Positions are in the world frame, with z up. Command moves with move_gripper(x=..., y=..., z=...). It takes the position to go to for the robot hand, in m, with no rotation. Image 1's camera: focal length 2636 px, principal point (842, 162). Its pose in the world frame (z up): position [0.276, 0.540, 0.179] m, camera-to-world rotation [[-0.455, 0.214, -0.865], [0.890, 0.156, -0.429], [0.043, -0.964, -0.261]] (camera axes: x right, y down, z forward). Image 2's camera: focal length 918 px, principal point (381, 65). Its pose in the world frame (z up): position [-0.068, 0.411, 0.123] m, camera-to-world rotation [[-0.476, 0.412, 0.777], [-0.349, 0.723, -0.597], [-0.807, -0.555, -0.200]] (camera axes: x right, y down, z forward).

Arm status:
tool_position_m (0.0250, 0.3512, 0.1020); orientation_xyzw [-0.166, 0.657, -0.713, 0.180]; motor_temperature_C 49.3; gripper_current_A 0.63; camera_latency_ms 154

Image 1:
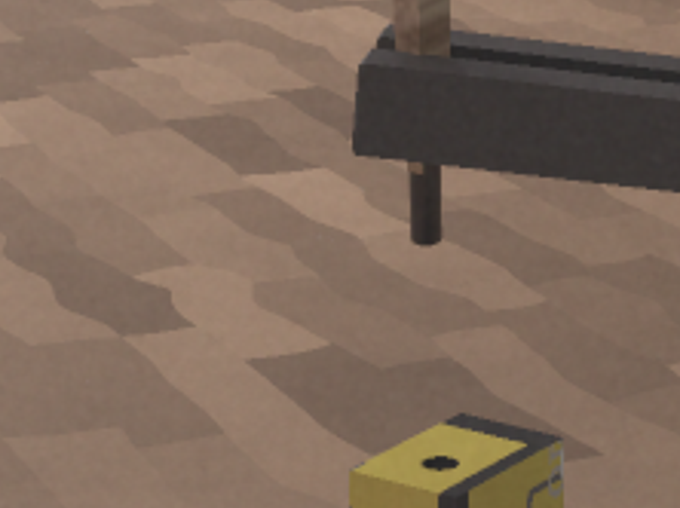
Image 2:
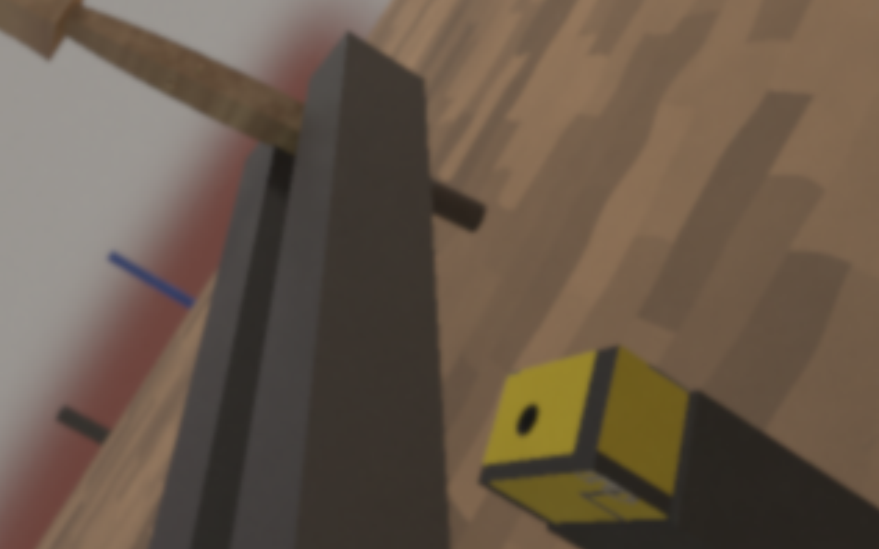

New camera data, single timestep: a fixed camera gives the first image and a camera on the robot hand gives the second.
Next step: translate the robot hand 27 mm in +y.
move_gripper(x=0.0250, y=0.3782, z=0.1020)

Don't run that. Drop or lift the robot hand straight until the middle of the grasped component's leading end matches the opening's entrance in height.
move_gripper(x=0.0250, y=0.3512, z=0.0797)
